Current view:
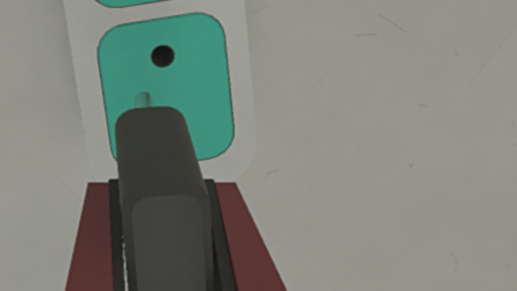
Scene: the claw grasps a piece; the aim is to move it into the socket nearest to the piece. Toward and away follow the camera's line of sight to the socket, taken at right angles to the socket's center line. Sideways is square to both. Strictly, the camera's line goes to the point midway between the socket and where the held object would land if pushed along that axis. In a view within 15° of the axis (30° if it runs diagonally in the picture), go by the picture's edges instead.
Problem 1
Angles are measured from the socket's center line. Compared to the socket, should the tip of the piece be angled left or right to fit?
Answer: Left.

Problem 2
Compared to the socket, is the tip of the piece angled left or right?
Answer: Right.

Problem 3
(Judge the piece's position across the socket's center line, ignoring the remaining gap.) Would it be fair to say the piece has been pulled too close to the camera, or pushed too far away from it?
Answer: pushed

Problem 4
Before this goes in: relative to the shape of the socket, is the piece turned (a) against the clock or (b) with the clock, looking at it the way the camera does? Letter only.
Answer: b

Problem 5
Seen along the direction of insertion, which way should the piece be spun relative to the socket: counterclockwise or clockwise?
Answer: It should be spun counterclockwise.

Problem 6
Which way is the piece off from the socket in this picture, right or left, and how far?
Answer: Left, 8.4 mm

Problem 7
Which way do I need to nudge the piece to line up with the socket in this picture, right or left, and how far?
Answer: Right, 8.4 mm

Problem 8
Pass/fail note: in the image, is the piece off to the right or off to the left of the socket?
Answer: Off to the left

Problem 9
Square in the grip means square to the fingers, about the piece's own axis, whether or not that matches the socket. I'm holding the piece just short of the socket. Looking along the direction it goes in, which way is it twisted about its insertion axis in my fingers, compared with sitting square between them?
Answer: Counterclockwise

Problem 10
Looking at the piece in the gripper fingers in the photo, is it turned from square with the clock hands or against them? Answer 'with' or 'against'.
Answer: against

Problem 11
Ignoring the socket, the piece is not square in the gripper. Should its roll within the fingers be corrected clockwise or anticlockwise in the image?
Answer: Clockwise
